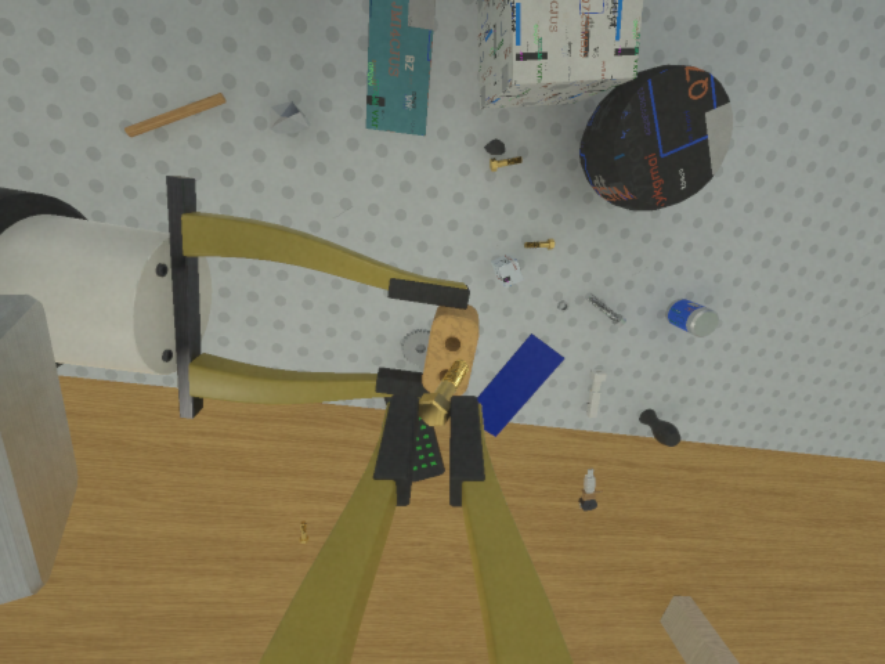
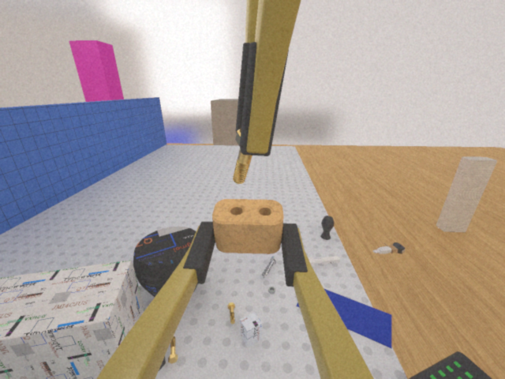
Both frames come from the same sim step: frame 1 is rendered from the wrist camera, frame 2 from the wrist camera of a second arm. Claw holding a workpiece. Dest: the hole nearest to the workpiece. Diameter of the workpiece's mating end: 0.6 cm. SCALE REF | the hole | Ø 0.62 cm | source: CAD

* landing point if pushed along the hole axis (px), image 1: (462, 350)
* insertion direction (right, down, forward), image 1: [0.07, -0.33, 0.94]
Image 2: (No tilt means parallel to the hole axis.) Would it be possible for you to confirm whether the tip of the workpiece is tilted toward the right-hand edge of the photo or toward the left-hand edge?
It is tilted toward the left-hand edge.
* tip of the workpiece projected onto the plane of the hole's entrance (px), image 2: (239, 204)
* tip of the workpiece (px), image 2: (238, 179)
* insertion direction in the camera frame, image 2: [0.00, 0.81, 0.58]
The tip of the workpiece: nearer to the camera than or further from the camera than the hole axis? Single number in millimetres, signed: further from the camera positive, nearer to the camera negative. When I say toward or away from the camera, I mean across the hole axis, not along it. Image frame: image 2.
4
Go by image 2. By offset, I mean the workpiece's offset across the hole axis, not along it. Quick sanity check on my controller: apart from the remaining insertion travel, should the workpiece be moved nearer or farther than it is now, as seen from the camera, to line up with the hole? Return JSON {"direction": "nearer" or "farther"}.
{"direction": "nearer"}
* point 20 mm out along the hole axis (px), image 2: (234, 174)
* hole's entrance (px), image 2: (236, 209)
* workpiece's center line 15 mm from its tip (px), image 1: (446, 390)
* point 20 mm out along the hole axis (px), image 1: (449, 366)
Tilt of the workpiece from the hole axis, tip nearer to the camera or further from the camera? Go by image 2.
further
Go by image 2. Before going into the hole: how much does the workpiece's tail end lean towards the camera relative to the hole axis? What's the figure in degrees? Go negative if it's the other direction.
17
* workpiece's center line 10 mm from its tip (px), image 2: (242, 164)
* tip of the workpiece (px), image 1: (461, 365)
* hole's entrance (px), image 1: (452, 345)
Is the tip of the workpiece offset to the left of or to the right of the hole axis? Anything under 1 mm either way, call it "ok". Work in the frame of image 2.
right
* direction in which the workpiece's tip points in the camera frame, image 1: [0.37, -0.47, 0.80]
